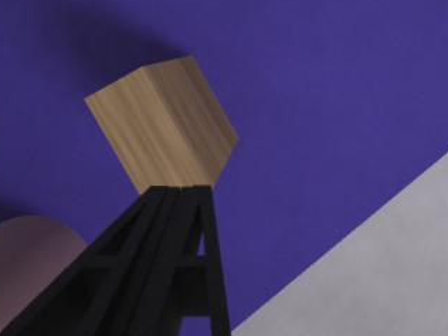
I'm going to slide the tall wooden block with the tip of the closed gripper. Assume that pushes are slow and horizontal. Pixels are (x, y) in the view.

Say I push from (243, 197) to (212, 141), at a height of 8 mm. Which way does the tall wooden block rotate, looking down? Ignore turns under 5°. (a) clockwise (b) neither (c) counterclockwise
b
